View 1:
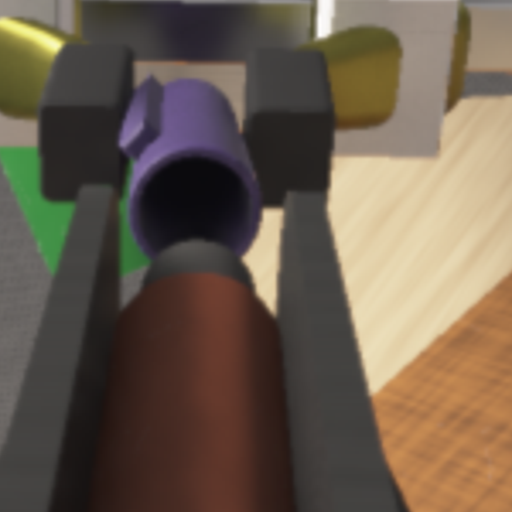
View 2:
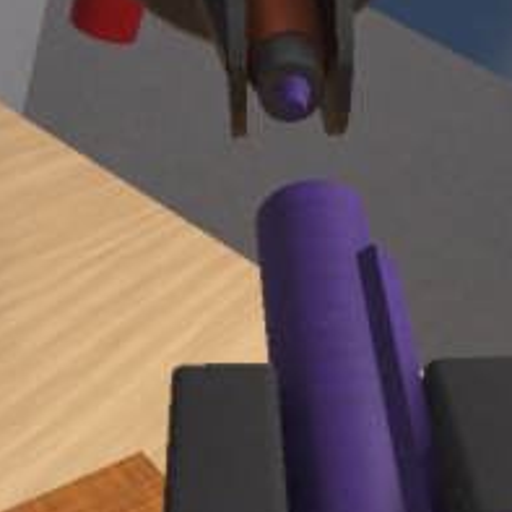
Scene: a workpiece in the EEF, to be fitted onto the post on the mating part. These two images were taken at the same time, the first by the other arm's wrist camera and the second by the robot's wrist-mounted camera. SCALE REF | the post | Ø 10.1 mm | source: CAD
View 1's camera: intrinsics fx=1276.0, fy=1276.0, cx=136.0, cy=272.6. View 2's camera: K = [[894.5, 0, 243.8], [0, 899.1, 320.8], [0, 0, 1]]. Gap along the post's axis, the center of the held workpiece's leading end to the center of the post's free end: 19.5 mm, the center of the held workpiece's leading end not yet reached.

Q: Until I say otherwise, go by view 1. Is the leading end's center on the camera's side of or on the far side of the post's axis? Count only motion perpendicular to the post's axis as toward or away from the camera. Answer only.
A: far side

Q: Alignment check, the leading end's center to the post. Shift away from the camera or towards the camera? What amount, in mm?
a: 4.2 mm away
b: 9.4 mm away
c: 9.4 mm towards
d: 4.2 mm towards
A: d

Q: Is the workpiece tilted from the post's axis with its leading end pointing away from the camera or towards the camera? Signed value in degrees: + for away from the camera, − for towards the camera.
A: -11

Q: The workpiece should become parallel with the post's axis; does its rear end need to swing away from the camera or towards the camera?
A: towards

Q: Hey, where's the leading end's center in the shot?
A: (195, 212)

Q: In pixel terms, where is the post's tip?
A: (199, 262)

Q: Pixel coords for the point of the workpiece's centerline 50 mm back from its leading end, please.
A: (188, 130)

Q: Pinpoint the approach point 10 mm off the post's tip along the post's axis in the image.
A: (200, 213)

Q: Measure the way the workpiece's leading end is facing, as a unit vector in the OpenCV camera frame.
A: [-0.03, 0.27, -0.96]

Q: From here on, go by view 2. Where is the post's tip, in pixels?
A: (293, 111)

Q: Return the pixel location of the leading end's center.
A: (309, 218)

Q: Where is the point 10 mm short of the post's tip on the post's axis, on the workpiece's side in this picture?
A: (299, 148)

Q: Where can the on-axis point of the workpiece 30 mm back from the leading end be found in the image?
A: (341, 432)

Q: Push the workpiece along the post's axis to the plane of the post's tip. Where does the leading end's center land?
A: (297, 138)

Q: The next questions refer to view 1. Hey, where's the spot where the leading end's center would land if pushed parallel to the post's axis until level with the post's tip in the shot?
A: (191, 307)
